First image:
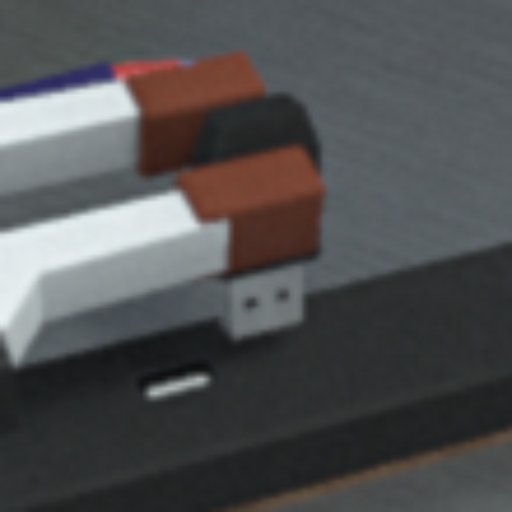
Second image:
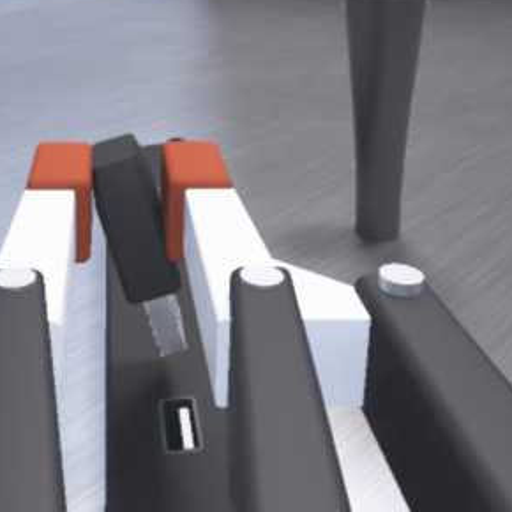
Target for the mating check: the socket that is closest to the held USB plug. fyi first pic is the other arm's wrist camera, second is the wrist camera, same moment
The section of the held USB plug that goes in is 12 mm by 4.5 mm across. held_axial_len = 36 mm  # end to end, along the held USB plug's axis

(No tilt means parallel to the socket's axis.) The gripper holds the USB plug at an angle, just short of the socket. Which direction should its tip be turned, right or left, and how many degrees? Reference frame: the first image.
Left, 3.6 degrees

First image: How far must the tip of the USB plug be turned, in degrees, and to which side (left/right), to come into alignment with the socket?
3.6 degrees, left

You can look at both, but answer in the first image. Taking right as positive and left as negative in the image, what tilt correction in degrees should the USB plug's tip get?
-3.6°

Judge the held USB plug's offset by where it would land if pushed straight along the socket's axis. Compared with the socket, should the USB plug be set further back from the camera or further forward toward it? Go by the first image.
Further forward

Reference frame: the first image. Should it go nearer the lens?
Yes

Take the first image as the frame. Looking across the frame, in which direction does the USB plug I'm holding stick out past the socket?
To the right.

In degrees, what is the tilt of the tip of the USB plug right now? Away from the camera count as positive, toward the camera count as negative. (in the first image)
-9.3°

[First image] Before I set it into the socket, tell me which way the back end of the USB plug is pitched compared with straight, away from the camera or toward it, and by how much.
Away from the camera by 9.3°

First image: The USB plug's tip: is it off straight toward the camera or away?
Toward, by 9.3°.
